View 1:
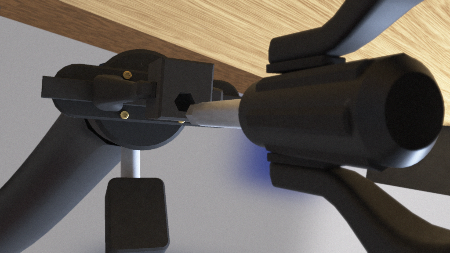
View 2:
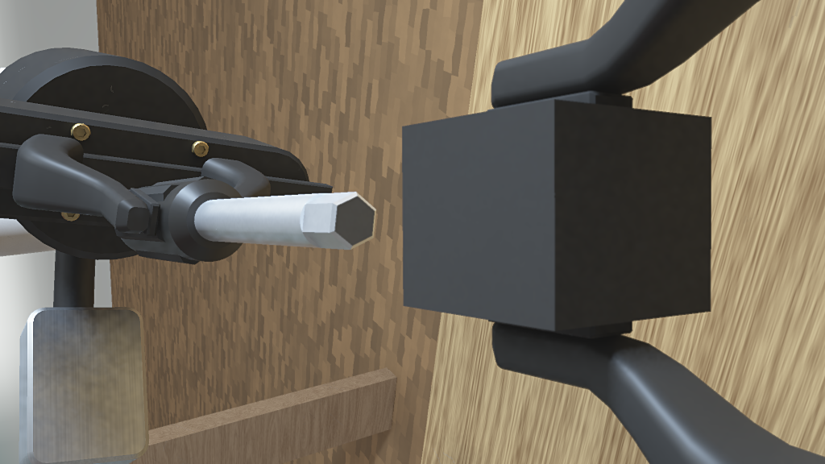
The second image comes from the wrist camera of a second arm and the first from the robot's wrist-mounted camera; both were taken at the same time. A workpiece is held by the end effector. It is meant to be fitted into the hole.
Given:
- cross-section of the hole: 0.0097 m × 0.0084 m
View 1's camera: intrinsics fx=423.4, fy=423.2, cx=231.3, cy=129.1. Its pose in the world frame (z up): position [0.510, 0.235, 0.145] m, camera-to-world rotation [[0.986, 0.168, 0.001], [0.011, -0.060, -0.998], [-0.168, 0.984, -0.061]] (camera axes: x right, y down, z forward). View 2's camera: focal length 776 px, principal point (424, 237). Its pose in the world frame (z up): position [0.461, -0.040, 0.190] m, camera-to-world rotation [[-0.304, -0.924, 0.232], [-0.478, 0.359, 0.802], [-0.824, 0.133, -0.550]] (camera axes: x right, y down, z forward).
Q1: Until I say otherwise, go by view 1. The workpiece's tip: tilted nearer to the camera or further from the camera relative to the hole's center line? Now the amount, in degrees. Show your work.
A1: If it were straight, the workpiece would be seen about 18° from end-on
It's seen about 18° from end-on
Its back end leans 18 - 18 = 0°
Final answer: 0°
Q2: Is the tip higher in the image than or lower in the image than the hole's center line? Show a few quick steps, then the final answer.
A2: Tip at (195, 114), hole at (184, 102)
Gap along the axis ≈ 16.7 mm
Pushed straight in, it lands at (184, 114)
Its miss has a component of 12.3 px toward the bottom of the picture
Scale that way ≈ 2.25 px/mm
Offset = 12.3 / 2.25 = 5.5 mm
Final answer: Lower
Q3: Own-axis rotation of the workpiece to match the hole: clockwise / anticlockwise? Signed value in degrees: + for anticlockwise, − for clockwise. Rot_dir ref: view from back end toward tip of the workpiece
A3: -7
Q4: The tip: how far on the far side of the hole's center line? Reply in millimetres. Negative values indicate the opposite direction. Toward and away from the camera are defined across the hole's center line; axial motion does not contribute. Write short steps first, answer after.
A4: View 1: tip at (195, 114), hole at (184, 102)
View 2: tip at (355, 220), hole at (446, 222)
Let g be the gap along the axis, d the offset away from view 1's camera, and s the offset downward in view 1
s ≈ 5.5 mm
In view 1 it looks 3.9 mm out along the axis: 0.28 g + 0.96 d - 0.05 s = 3.9
In view 2 it looks 14.4 mm out along the axis: 0.6 g - 0.1 d + 0.8 s = 14.4
Solving: g = 16.6 mm, d = -0.5 mm
Final answer: -0.5
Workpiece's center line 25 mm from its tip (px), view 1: (217, 114)
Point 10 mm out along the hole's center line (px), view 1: (191, 101)
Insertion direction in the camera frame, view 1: [-0.38, -0.03, 0.92]
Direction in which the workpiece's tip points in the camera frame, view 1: [-0.38, -0.03, 0.92]
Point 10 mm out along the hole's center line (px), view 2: (407, 222)
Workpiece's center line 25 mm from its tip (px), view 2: (286, 220)
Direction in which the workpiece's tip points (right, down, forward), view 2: [0.57, 0.02, -0.82]
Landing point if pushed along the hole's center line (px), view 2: (414, 220)
